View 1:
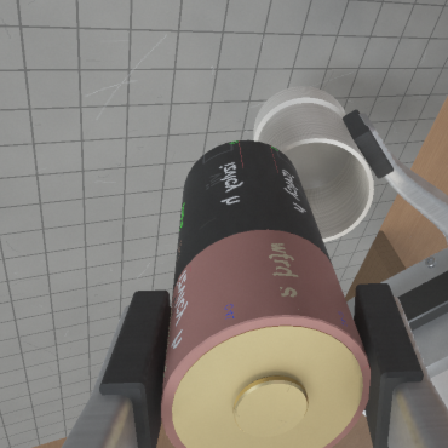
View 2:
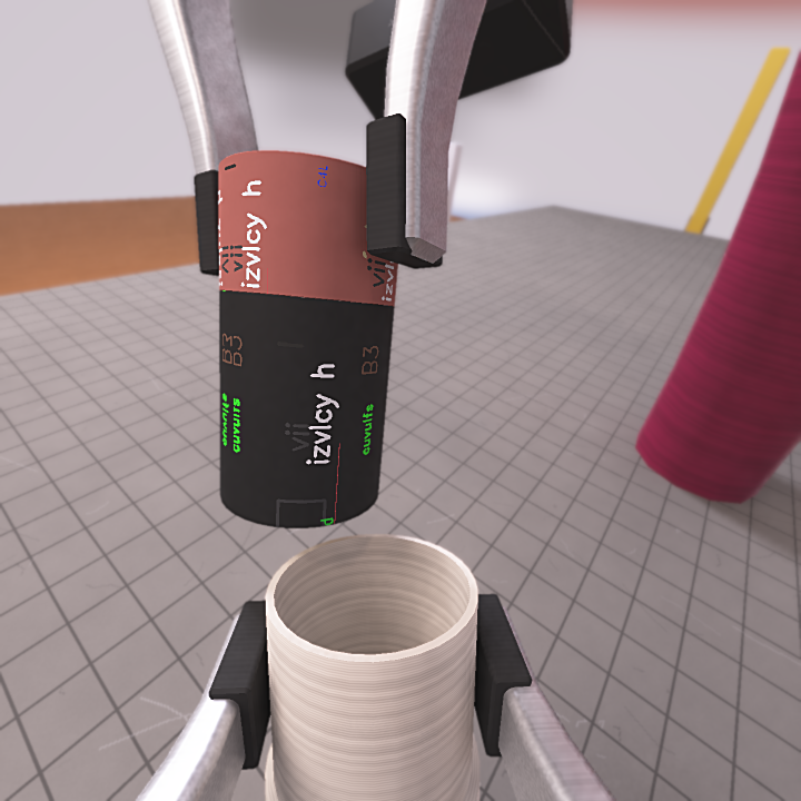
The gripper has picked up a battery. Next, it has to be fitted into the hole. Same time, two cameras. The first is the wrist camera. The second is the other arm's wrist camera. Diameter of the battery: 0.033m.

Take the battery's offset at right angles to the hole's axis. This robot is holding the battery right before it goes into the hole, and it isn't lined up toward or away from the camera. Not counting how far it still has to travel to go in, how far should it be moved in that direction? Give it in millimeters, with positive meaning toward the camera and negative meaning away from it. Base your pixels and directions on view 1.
-8.6 mm
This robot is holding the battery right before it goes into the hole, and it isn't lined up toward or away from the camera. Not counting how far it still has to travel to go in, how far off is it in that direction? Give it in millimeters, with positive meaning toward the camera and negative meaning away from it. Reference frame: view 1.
+8.6 mm
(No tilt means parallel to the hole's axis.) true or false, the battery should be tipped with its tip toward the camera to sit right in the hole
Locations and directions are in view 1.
false
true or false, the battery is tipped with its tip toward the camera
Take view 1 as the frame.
true
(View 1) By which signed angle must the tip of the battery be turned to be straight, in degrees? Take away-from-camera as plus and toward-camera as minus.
+2°
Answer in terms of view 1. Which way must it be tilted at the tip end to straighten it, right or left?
right
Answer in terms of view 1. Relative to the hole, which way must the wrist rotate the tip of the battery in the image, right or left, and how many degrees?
Right, 6 degrees
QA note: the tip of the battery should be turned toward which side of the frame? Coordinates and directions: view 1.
Right
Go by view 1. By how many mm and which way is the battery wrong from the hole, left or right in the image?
21.6 mm left
